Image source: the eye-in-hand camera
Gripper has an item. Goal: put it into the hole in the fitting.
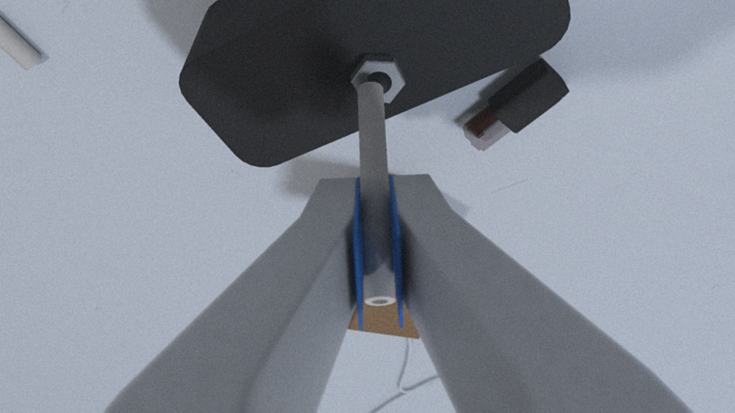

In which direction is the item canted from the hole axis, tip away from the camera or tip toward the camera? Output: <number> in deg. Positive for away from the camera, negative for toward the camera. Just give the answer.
-18.8
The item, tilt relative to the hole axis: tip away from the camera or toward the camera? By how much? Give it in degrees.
toward, 18.8°
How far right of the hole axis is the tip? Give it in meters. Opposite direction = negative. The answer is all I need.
-0.0024
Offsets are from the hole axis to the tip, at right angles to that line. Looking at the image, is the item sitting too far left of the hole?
Yes
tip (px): [370, 89]
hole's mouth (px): [378, 83]
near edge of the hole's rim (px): [377, 71]
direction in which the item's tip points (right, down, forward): [-0.03, -0.90, 0.43]
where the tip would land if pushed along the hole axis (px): [370, 84]
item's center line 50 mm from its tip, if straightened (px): [376, 216]
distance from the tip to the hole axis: 0.0024 m
